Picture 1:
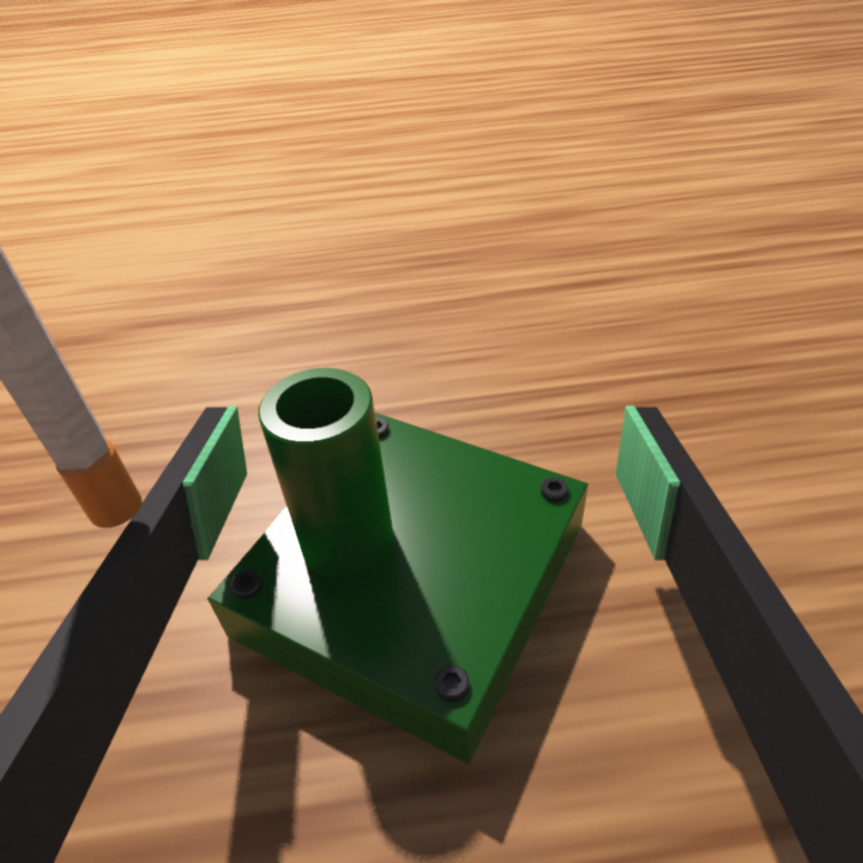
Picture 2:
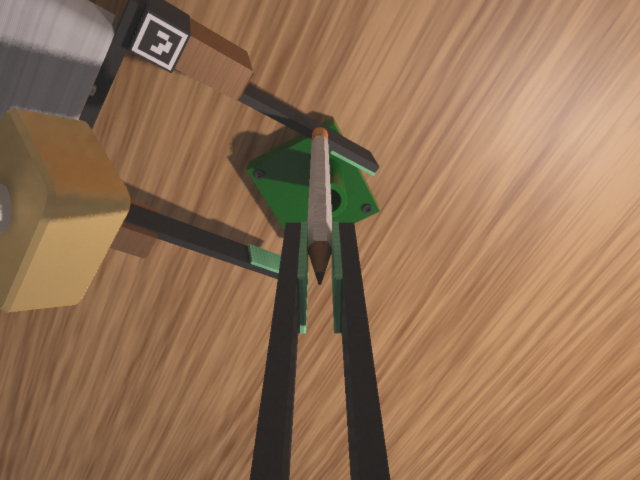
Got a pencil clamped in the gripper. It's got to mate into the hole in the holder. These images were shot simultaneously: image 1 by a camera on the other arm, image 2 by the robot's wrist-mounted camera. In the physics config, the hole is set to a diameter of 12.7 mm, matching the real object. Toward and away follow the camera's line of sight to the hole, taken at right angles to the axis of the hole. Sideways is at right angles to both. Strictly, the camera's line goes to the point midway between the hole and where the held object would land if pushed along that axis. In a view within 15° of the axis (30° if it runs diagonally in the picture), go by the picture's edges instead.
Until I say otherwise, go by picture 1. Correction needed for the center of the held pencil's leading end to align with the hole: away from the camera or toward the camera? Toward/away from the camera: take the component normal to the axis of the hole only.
Away
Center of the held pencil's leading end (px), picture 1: (118, 511)
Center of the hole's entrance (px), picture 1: (315, 402)
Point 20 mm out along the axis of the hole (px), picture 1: (290, 295)
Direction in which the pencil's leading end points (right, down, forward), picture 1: [0.05, 0.71, 0.70]
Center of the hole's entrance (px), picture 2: (328, 200)
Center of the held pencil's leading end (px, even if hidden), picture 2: (319, 134)
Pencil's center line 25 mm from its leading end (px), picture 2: (319, 151)
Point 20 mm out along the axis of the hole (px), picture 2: (329, 218)
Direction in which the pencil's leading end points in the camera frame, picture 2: [0.00, -0.47, 0.88]
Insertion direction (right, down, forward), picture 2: [-0.02, -0.47, 0.88]
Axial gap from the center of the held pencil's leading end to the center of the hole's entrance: 0.2 mm
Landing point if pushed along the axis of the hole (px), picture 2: (319, 134)
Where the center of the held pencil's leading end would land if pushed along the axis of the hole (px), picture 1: (118, 512)
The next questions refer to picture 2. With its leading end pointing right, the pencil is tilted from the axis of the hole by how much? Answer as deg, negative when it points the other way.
1
